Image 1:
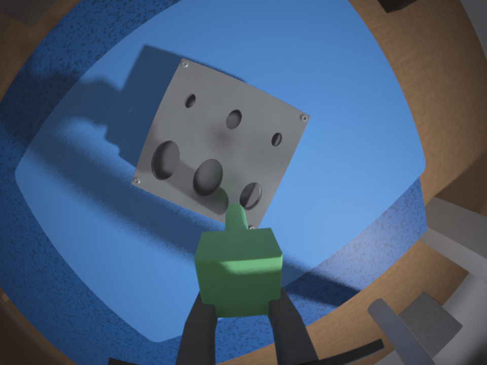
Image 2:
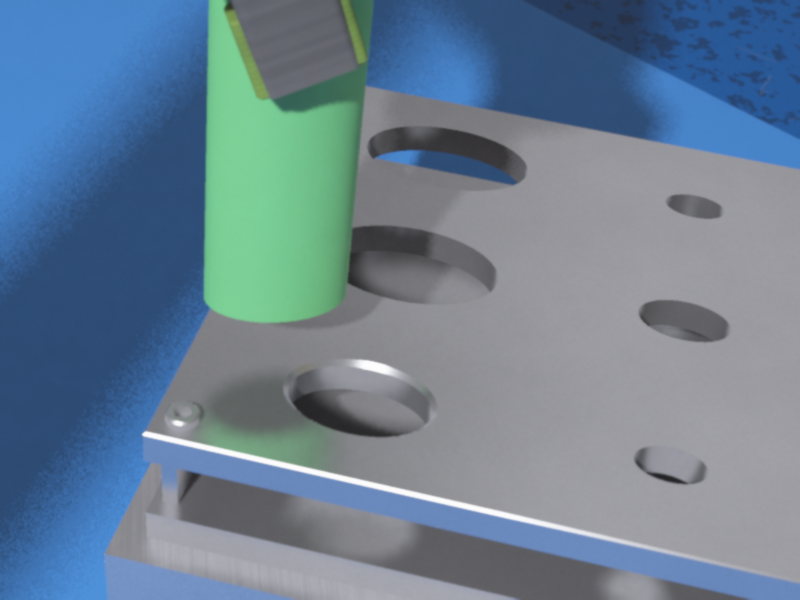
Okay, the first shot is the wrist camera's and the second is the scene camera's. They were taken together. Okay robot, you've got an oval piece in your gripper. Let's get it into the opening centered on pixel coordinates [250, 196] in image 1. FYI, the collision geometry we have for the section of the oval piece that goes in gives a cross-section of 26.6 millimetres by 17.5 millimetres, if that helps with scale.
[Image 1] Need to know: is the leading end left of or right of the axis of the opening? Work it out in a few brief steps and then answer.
Leading end at (235, 216), opening at (250, 196)
Gap along the axis ≈ 14.1 mm
Pushed straight in, it lands at (234, 211)
Its miss has a component of 19.2 px left
Scale that way ≈ 1.07 px/mm
Offset = 19.2 / 1.07 = 17.9 mm
So: left
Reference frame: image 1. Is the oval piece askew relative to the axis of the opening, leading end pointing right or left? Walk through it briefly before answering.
Leading end at (235, 216)
50 mm back along its center line: (237, 243)
If it were straight, that would be at (240, 245)
The difference has a component of 2.6 px left
At about 1.53 px/mm, that's 2.6 / 1.53 = 1.7 mm
Its rear end leans asin(1.7 / 50) = 2° that way, so its leading end points right
So: right
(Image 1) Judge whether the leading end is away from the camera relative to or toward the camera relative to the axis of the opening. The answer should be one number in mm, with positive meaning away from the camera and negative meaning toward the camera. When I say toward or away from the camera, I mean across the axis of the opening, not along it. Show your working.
Image 1: leading end at (235, 216), opening at (250, 196)
Image 2: leading end at (275, 293), opening at (360, 396)
Let g be the gap along the axis, d the offset away from image 1's camera, and s the offset to the right in image 1
s ≈ -18.0 mm
In image 1 it looks 10.9 mm out along the axis: 0.31 g + 0.94 d + 0.14 s = 10.9
In image 2 it looks 17.6 mm out along the axis: 0.73 g - 0.35 d - 0.59 s = 17.6
Solving: g = 14.2 mm, d = 9.6 mm
So: 9.6
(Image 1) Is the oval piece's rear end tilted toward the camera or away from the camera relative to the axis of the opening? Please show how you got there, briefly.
Leading end at (235, 216)
50 mm back along its center line: (237, 243)
If it were straight, that would be at (240, 245)
The difference has a component of 1.9 px toward the camera
At about 1.32 px/mm, that's 1.9 / 1.32 = 1.4 mm
Its rear end leans asin(1.4 / 50) = 2° that way, so its leading end points away from the camera
So: toward
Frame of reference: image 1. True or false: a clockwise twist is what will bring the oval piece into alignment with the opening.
True
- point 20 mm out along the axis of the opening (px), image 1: (253, 203)
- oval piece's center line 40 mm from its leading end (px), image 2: (286, 102)
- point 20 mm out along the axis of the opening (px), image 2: (368, 314)
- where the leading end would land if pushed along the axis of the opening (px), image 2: (273, 350)
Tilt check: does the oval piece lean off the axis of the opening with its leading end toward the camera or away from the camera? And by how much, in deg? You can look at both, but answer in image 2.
toward, 3°
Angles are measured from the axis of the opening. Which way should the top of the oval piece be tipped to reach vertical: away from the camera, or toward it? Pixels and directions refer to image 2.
toward
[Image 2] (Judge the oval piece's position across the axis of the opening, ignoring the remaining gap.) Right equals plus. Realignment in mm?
16.9 mm
